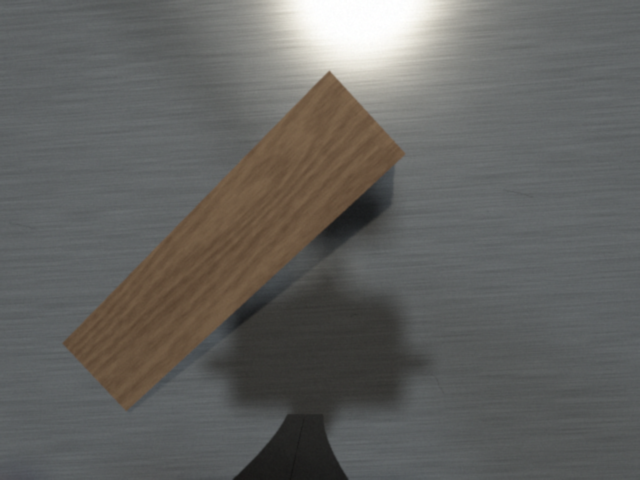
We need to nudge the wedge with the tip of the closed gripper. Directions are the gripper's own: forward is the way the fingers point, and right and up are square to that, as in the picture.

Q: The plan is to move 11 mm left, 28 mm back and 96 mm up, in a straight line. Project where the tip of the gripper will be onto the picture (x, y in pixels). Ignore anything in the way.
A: (244, 103)

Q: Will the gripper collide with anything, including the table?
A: No

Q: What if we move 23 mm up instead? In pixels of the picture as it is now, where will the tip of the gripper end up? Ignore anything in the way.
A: (304, 366)

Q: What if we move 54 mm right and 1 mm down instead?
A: (484, 443)
